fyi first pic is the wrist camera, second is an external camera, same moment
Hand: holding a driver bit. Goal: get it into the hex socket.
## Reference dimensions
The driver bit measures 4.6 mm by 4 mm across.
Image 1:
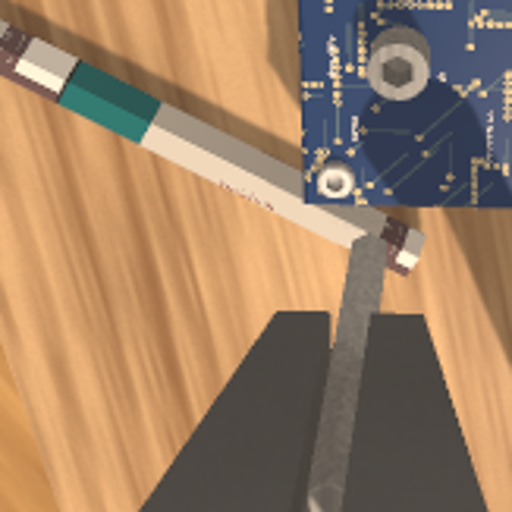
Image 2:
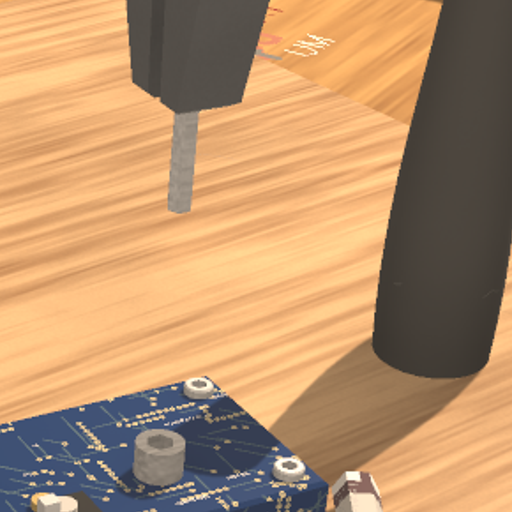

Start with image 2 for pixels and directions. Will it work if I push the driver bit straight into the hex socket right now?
Yes. It's lined up and straight, so guide it straight in.
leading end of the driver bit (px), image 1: [369, 248]
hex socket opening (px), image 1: [397, 72]
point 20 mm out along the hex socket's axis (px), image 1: [387, 136]
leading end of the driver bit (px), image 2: [178, 208]
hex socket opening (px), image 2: [160, 442]
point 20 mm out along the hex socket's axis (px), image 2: [168, 346]
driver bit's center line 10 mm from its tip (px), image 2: [183, 154]
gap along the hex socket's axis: 46.9 mm
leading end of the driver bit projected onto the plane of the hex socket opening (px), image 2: [160, 442]
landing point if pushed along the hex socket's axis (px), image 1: [397, 71]
